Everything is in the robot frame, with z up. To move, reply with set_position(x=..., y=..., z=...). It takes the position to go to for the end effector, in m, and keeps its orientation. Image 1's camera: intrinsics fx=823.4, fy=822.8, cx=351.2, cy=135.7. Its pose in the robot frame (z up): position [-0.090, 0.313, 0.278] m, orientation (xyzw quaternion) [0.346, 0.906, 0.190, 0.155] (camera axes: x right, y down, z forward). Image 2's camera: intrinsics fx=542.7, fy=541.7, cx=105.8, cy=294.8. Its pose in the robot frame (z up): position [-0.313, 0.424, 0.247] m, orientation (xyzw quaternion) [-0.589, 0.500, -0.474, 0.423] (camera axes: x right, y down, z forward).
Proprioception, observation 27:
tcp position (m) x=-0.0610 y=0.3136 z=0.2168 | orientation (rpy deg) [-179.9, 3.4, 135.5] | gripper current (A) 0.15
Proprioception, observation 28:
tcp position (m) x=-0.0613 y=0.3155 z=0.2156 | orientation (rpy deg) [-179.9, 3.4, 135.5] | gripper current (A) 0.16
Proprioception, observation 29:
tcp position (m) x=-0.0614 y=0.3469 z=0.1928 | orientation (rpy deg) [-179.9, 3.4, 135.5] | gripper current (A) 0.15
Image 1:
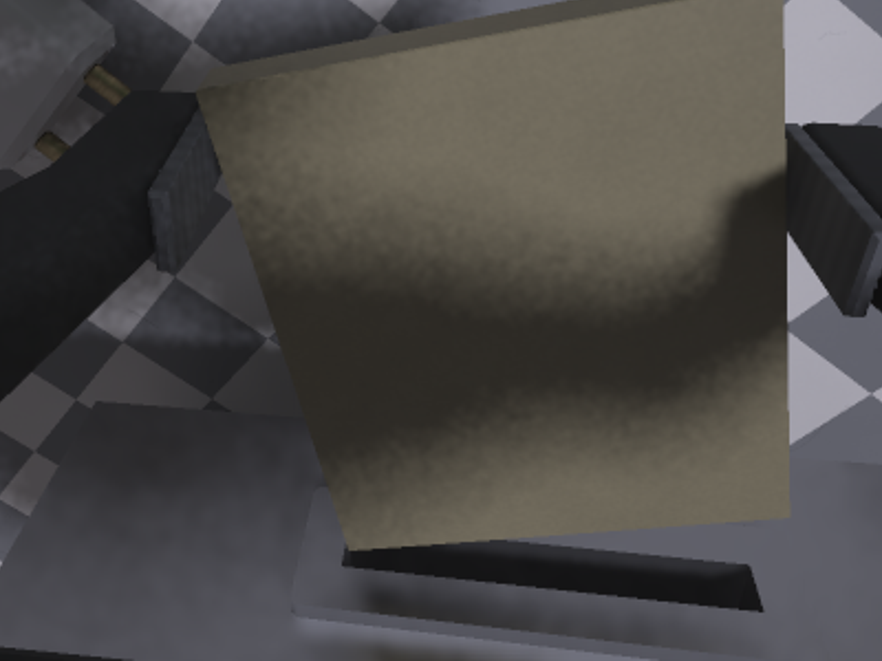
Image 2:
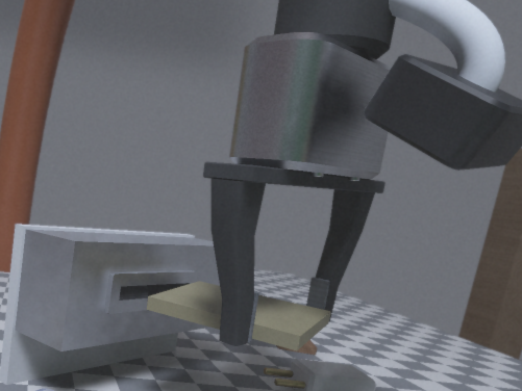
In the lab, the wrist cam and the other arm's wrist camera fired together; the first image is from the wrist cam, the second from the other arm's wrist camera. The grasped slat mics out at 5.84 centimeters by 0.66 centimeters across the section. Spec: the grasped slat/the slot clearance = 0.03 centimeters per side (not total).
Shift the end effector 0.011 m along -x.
set_position(x=-0.0724, y=0.3469, z=0.1928)
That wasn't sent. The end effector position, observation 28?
x=-0.0613 y=0.3155 z=0.2156
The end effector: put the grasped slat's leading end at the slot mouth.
set_position(x=-0.0523, y=0.3559, z=0.1914)
